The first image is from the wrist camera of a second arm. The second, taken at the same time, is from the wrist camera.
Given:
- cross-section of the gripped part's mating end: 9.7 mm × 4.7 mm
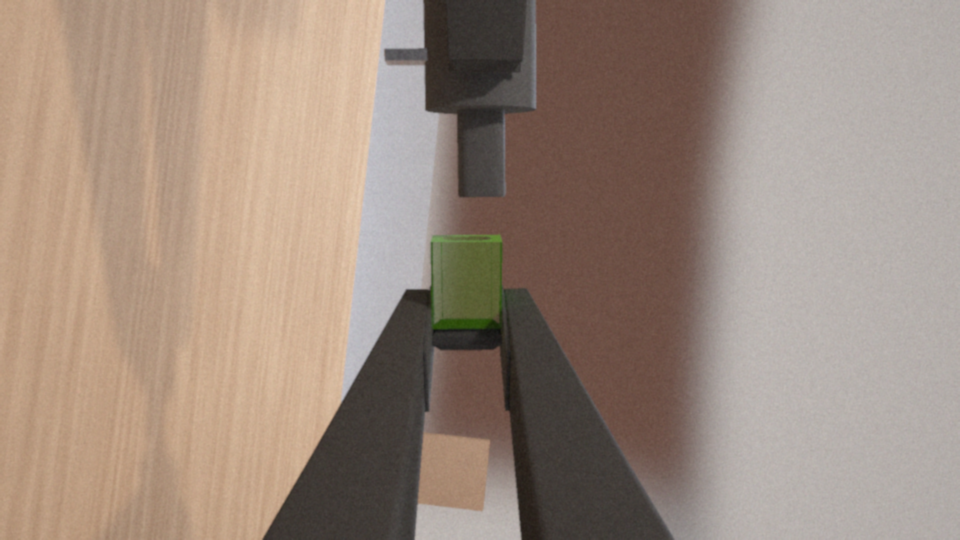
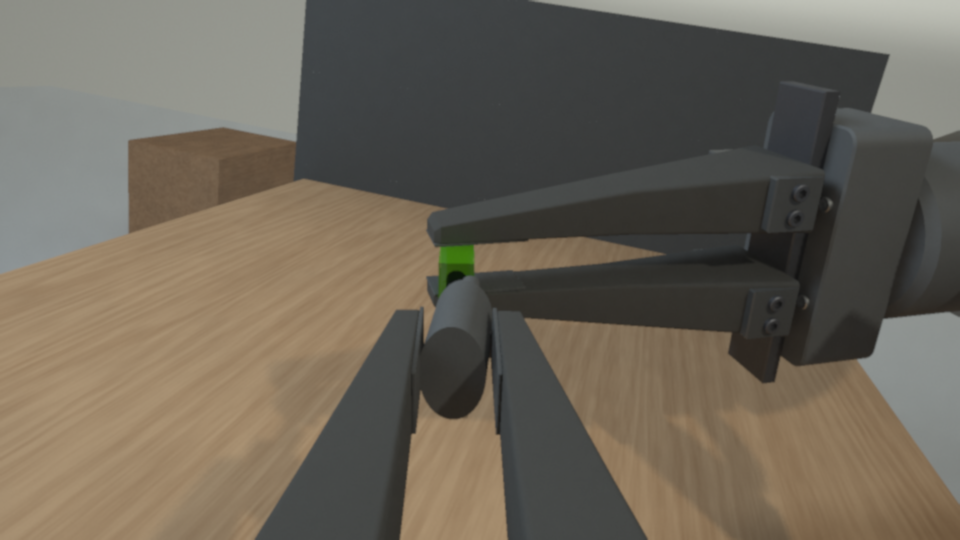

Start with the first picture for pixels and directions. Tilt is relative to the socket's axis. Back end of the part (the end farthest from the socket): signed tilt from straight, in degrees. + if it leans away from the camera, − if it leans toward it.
6°
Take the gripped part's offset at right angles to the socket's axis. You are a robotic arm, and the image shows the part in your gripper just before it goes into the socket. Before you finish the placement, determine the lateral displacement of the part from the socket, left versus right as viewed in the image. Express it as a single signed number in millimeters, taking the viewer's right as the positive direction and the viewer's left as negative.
+3.2 mm
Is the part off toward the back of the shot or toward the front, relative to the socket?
Toward the front
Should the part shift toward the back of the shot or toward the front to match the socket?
Toward the back
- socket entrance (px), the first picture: (466, 238)
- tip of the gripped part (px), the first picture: (481, 197)
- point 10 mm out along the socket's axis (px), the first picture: (466, 191)
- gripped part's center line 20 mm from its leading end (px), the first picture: (480, 98)
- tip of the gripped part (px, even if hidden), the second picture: (470, 291)
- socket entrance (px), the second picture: (456, 288)
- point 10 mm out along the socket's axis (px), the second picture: (455, 303)
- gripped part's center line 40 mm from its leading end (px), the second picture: (452, 372)
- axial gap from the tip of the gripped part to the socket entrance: 9.2 mm
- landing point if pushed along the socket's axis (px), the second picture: (470, 278)
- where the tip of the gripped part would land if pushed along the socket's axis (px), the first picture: (481, 241)
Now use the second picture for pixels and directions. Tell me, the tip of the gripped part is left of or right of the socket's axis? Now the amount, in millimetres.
right, 3.9 mm
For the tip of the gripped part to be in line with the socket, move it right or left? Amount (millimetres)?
left, 3.9 mm
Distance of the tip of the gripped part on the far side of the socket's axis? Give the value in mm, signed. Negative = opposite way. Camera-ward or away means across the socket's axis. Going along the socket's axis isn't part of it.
-3.1
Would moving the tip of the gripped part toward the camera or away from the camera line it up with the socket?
away
